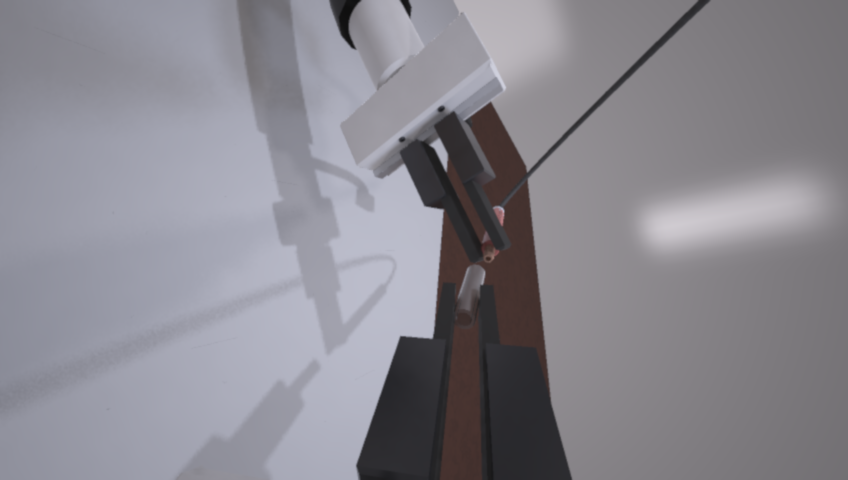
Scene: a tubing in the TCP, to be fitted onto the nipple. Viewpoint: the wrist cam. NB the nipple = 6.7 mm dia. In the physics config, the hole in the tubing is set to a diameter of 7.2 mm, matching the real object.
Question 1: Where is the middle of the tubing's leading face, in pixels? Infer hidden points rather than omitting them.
[475, 272]
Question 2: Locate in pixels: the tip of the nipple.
[488, 258]
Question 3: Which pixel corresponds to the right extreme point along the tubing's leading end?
[484, 274]
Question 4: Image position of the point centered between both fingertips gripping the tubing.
[467, 298]
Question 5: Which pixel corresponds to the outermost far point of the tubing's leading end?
[474, 280]
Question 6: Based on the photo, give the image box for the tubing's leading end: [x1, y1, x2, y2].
[466, 264, 484, 280]
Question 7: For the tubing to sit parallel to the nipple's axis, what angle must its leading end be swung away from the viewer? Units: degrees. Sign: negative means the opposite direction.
0
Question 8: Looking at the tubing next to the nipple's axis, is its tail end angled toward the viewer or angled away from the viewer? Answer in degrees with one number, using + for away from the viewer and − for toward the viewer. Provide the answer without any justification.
0
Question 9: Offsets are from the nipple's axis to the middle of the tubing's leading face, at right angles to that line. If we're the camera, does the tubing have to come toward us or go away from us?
toward us
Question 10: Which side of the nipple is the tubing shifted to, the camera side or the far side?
The far side, 6.1 mm.
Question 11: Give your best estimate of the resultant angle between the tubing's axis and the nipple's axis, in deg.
0°
